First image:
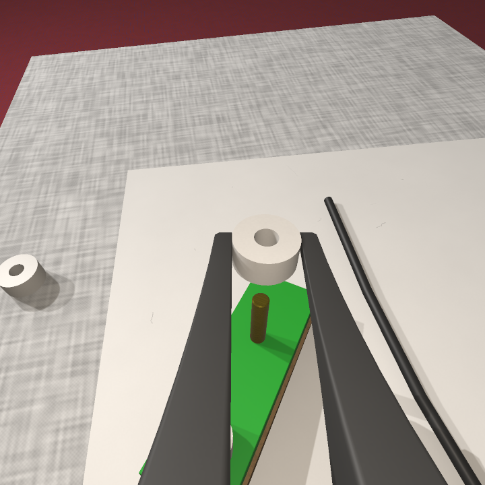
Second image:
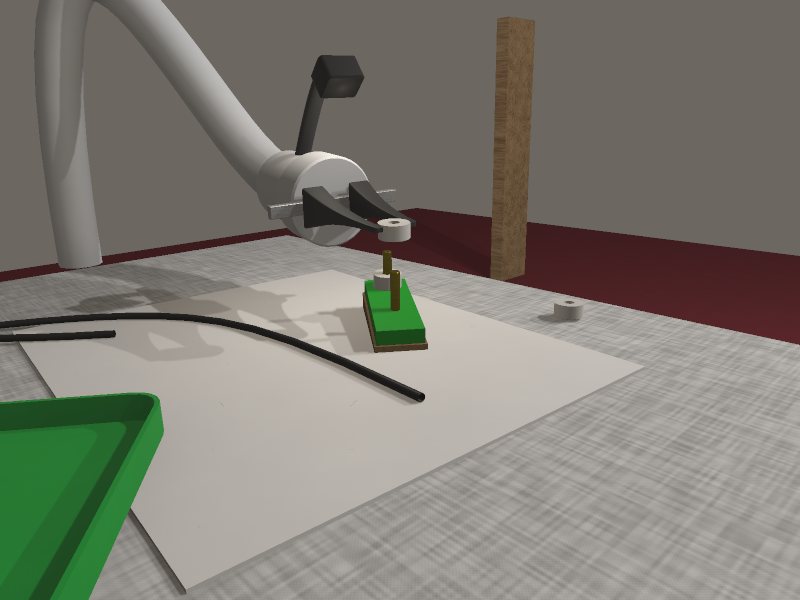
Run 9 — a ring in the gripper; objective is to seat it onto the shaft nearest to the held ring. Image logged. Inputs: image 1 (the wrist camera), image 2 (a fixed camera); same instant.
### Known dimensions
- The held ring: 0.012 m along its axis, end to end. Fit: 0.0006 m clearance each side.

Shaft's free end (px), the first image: (260, 299)
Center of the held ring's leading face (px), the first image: (264, 259)
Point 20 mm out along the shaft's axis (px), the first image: (263, 268)
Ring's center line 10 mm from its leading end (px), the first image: (266, 240)
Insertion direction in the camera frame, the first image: [-0.01, 0.70, 0.72]
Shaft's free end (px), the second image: (394, 271)
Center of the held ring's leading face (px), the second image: (394, 237)
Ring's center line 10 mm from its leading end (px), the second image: (393, 224)
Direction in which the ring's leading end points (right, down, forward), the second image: [0.01, 0.93, 0.37]
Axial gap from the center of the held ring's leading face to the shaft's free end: 25.5 mm
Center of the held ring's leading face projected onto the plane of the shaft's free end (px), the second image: (394, 271)
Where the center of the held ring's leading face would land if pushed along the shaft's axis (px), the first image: (261, 300)
